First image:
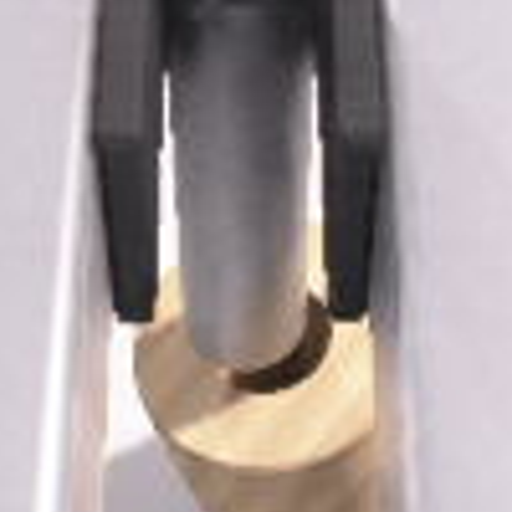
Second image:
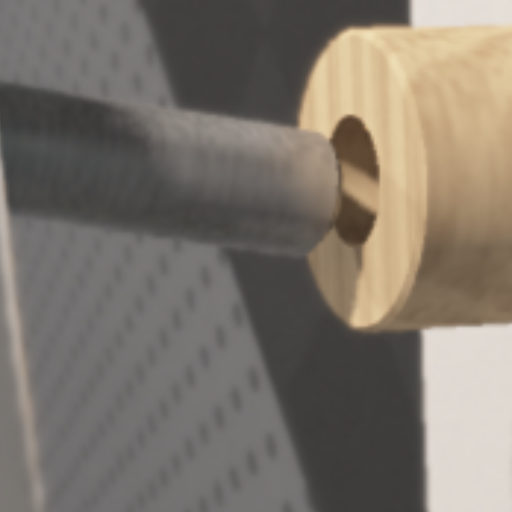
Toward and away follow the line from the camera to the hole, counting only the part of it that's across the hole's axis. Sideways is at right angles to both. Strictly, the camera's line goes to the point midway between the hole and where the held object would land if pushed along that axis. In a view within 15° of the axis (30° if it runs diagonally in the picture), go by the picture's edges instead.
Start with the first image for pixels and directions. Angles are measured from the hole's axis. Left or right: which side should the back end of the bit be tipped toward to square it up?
Left
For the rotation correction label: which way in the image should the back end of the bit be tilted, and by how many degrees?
Left, 12°
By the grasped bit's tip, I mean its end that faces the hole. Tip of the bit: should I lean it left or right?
Right.
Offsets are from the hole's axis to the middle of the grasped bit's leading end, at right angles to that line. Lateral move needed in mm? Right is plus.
1 mm
